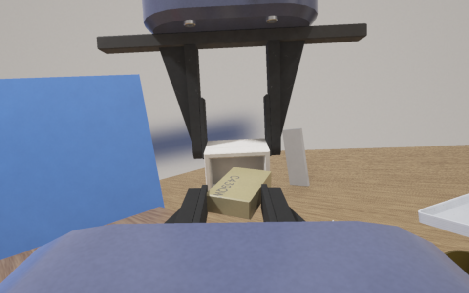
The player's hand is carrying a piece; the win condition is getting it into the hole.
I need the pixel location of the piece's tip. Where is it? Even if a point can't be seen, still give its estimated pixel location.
x=252, y=176
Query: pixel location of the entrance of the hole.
x=237, y=173
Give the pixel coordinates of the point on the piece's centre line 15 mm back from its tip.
x=240, y=190
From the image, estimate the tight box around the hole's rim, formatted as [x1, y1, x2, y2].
[209, 156, 264, 189]
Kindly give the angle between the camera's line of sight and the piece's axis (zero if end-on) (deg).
28 degrees
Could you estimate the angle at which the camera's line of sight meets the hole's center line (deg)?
20 degrees
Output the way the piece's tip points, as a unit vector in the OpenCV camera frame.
[0.36, -0.29, 0.89]
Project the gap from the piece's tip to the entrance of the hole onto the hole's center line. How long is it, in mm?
4.3 mm
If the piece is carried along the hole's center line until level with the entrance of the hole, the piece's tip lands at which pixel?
x=251, y=173
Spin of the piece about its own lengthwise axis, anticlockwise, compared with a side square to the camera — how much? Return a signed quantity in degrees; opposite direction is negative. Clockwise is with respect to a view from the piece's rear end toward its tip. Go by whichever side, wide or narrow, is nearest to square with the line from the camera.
+36
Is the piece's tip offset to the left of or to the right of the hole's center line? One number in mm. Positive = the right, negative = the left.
+6.2
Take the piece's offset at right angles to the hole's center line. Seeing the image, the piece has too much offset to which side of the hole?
The right
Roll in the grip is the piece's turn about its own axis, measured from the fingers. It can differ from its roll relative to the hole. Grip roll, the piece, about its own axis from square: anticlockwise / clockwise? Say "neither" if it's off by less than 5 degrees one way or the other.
neither
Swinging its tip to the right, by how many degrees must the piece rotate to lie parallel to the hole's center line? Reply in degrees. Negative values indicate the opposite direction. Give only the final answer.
-21
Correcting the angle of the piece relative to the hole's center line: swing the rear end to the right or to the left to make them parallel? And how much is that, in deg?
Right, 21 degrees
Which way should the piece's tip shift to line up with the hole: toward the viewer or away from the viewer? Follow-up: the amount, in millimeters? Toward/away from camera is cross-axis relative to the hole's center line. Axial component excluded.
Toward, 0.7 mm
